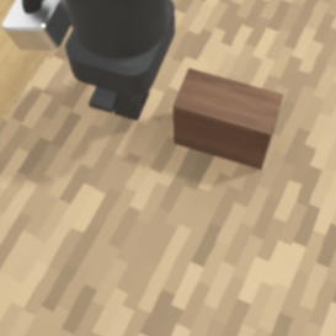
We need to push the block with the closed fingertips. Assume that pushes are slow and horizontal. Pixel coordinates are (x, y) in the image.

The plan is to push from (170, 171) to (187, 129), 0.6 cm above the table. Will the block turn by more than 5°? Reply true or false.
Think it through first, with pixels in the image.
In the image, it goes mostly up.
The center of mass is at (226, 120). Projected to the push's height, it's at (224, 134).
The push's line passes left of the center of mass.
Pushing up, left of the center of mass, turns it clockwise.
Answer: true
